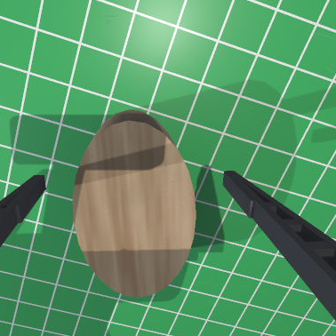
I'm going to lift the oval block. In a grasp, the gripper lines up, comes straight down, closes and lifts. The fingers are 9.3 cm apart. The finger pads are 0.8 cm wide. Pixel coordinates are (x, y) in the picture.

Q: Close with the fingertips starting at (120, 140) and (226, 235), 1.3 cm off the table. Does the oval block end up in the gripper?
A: No.
